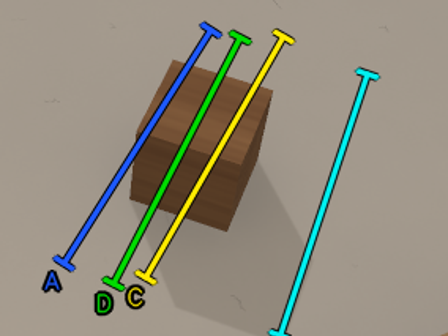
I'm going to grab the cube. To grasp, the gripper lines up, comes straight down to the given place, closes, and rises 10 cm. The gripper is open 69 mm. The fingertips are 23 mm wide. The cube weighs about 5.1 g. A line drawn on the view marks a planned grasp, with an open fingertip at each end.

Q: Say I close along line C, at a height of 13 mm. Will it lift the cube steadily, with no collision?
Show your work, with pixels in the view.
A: Open fingertips: (145, 277) and (283, 36)
Way in: clear.
The fingers overlap it by 8 mm from their tips.
Width at the pads: 21 mm
Once gripped, the pads press on it head-on.
Weight: about 5.1 g
Center of mass: (200, 145), 3 mm horizontally from the middle of where it's gripped
The pads can hold that.
Answer: Yes.
